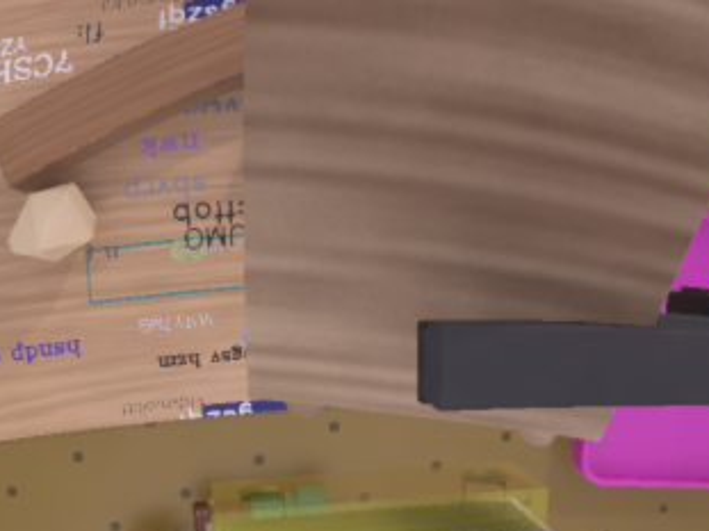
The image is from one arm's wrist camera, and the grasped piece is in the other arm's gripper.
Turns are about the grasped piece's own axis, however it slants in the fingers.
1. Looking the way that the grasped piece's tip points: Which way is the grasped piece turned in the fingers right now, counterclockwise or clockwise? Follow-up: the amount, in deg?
Clockwise, 14°
